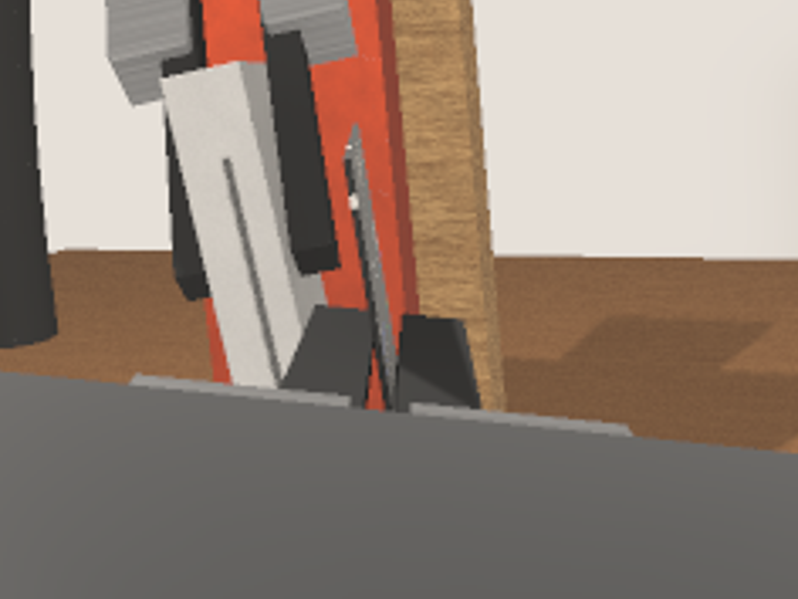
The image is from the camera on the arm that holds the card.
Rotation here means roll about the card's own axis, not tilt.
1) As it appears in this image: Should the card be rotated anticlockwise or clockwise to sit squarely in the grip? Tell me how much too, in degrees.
Clockwise, 15°
